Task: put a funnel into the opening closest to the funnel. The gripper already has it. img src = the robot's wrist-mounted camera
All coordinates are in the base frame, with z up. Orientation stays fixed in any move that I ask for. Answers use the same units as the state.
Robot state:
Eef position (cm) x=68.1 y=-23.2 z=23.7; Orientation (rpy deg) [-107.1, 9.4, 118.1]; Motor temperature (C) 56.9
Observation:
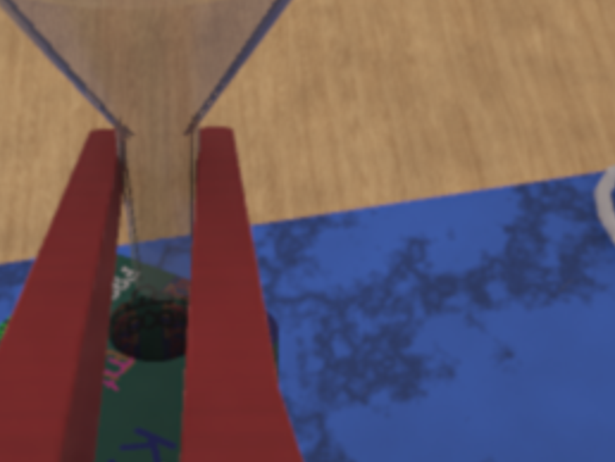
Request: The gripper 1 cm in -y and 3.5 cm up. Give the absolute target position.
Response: x=68.1 y=-24.2 z=27.2
